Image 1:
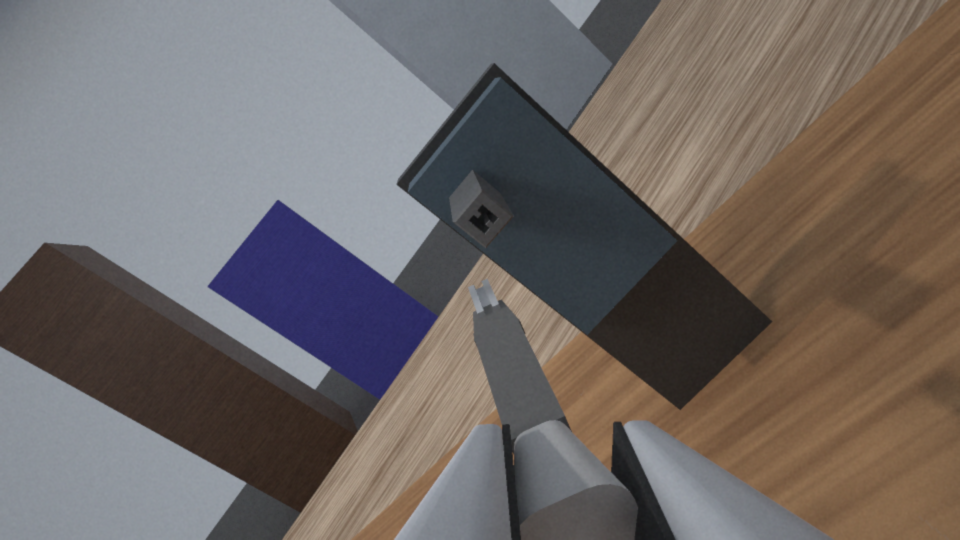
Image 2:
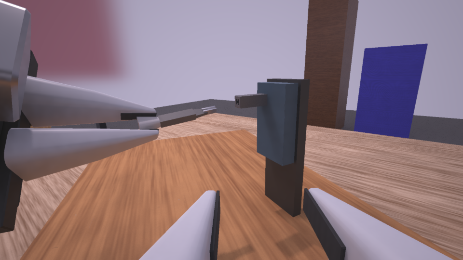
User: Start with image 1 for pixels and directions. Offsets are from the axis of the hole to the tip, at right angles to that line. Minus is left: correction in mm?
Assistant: 4.2 mm
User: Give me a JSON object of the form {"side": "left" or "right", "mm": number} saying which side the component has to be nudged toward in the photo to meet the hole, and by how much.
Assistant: {"side": "right", "mm": 4.2}
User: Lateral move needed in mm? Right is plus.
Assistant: 4.2 mm
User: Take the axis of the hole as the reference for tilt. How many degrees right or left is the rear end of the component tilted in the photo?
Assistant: 4° right.
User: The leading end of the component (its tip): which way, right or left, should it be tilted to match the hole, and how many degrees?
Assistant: Right, 4°
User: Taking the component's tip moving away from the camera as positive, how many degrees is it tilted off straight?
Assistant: -5°
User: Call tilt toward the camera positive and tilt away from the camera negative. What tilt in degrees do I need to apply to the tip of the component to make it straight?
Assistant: -5°
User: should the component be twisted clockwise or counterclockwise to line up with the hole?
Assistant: counterclockwise
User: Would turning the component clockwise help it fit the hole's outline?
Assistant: No.
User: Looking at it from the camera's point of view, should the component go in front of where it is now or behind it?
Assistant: front
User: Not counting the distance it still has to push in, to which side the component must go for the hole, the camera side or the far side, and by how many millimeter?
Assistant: To the camera side, 8.8 mm.
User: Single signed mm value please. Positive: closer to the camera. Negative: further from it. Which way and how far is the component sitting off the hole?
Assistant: -8.8
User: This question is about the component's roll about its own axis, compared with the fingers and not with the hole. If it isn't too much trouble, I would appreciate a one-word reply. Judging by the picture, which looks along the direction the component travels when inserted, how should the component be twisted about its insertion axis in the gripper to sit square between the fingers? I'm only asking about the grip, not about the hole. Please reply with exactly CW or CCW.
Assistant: CW
